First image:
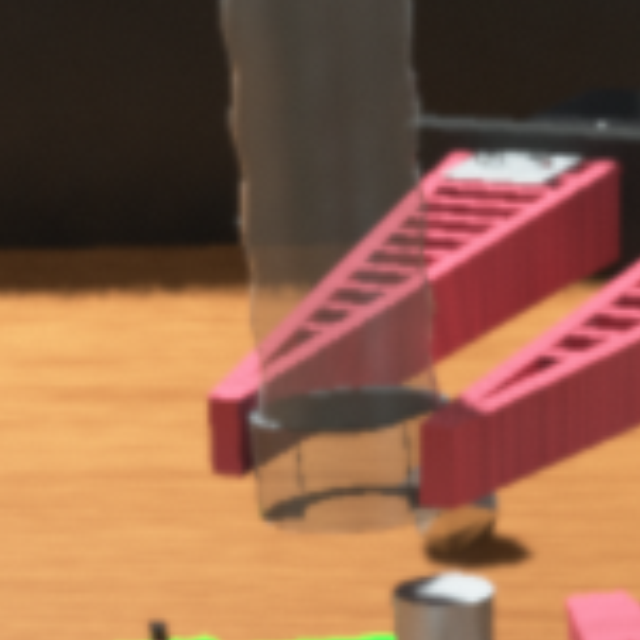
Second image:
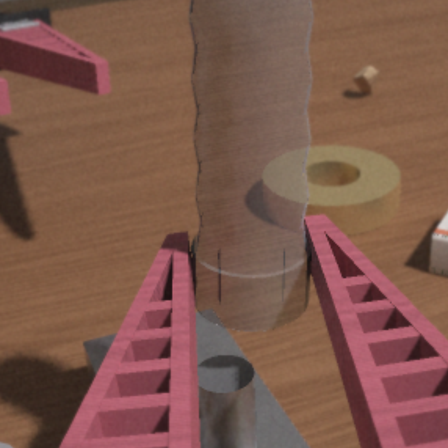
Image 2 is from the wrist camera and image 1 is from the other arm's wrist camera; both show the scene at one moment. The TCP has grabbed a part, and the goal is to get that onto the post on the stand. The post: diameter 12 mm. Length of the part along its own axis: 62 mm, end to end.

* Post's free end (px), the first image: x=442, y=589
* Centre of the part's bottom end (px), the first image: x=357, y=508
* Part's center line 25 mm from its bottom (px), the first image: x=340, y=297
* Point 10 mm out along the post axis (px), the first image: x=439, y=509
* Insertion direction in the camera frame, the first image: [0.07, 0.96, 0.26]
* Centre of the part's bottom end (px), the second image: x=251, y=297
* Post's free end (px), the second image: x=224, y=373
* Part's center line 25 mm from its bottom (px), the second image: x=251, y=184
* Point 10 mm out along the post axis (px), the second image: x=221, y=333
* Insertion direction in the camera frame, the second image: [0.09, 0.90, 0.42]
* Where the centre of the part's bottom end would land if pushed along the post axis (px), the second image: x=253, y=345
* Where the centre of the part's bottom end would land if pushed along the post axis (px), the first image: x=361, y=604
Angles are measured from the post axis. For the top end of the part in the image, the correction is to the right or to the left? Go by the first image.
right
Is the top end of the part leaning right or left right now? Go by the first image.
Left
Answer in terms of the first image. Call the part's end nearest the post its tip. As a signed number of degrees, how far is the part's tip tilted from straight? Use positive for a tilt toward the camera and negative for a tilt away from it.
+2°
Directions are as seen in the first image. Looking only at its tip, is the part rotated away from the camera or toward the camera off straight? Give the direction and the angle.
Toward the camera, 2°
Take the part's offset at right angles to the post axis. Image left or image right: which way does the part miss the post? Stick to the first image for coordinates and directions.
Image left
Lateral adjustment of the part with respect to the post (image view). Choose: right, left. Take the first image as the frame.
Right
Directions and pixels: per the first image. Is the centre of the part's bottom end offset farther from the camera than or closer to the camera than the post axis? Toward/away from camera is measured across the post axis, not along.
Closer
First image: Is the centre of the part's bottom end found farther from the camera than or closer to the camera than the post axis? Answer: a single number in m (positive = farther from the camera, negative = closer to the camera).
-0.0046
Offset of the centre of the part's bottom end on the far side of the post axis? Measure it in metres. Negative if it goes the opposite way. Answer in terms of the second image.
0.0088
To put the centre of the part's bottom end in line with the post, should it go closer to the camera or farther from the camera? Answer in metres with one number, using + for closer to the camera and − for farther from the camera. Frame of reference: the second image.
0.0088
